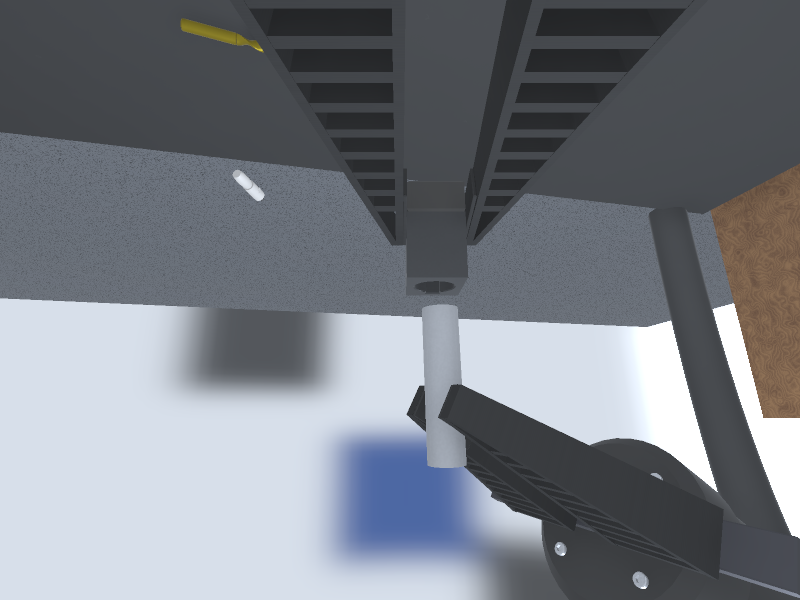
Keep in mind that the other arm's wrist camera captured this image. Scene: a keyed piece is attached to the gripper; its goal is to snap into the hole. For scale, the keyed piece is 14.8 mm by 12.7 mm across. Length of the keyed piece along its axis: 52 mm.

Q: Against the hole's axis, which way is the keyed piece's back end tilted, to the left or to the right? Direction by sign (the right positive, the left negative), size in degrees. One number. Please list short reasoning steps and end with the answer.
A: Tip at [439, 308]
50 mm back along its center line: [446, 458]
If it were straight, that would be at [443, 458]
The difference has a component of 3.5 px to the right
At about 3.08 px/mm, that's 3.5 / 3.08 = 1.1 mm
Its back end leans asin(1.1 / 50) = 1° that way, so its tip points to the left
Answer: 1
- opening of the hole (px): [434, 287]
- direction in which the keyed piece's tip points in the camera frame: [-0.02, -0.97, 0.24]
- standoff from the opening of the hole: 7.6 mm
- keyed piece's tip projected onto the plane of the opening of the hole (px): [439, 287]
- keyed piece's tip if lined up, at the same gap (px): [434, 307]
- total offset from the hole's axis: 2.0 mm
